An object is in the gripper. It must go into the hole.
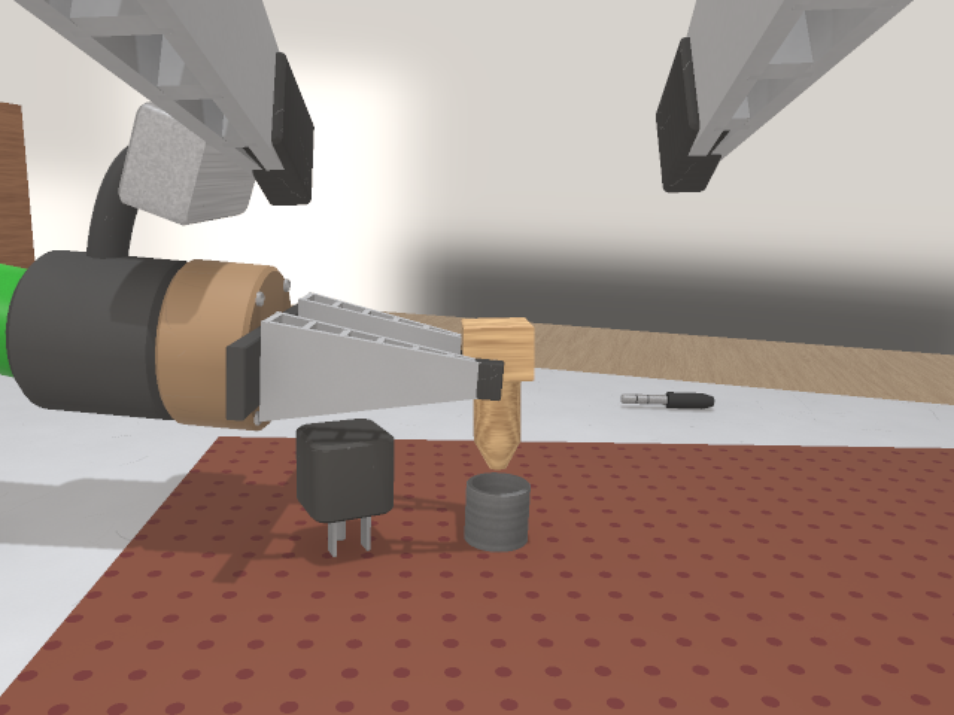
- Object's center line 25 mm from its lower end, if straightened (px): (500, 403)
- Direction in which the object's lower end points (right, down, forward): [0.02, 0.98, 0.19]
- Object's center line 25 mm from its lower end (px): (497, 403)
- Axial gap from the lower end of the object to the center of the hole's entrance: 6.3 mm
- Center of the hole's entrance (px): (498, 483)
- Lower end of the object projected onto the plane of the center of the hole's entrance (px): (497, 482)

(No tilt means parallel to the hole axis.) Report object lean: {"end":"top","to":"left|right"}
{"end":"top","to":"left"}
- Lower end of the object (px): (497, 467)
